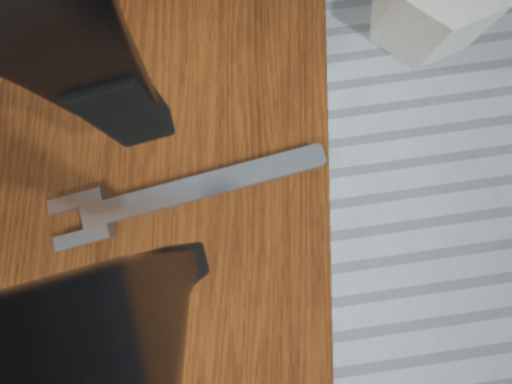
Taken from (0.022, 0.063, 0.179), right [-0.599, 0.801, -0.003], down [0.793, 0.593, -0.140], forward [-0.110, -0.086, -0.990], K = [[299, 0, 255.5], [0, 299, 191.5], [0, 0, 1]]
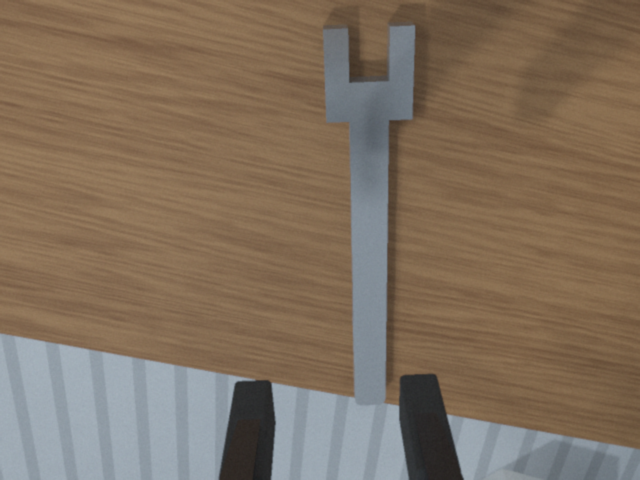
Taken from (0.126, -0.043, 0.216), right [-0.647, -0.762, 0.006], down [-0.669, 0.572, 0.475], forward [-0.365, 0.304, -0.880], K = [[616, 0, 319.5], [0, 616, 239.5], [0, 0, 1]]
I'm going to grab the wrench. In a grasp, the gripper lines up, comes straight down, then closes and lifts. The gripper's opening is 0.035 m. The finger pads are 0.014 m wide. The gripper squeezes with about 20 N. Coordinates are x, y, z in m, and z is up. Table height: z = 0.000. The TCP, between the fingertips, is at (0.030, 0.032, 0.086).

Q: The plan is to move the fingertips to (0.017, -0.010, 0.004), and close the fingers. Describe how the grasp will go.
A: A finger hits the wrench on the way in.

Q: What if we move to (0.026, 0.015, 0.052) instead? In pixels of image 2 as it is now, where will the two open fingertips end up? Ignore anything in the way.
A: (328, 309) and (437, 305)

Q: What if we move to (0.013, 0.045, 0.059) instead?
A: (282, 395) and (387, 391)

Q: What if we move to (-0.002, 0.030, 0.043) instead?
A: (344, 364) and (441, 361)

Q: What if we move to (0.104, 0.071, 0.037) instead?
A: (40, 225) and (147, 220)
